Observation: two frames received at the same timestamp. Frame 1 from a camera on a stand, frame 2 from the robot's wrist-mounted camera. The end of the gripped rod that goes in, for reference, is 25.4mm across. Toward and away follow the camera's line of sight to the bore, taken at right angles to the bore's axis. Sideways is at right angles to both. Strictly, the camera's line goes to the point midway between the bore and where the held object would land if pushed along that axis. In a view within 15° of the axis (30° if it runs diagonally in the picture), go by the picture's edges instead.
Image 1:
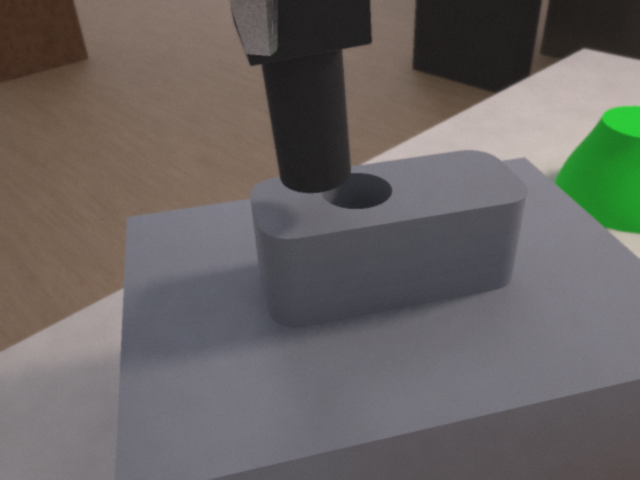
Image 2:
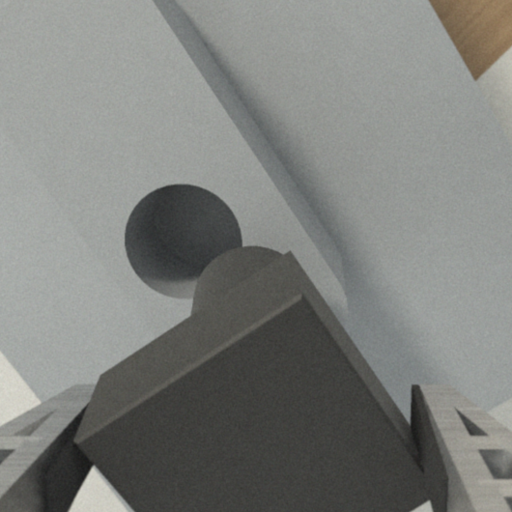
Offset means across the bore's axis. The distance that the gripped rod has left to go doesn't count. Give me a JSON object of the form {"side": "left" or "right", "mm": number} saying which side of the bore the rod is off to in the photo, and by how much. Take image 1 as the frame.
{"side": "left", "mm": 15.0}
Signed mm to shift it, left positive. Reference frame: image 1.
-15.0 mm
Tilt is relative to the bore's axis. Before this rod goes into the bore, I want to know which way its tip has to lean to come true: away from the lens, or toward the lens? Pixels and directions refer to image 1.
Toward the lens
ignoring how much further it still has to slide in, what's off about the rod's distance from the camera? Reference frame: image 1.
it's too close
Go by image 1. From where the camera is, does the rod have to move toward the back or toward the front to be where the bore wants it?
back
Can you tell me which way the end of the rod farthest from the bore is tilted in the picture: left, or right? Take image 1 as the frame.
Left
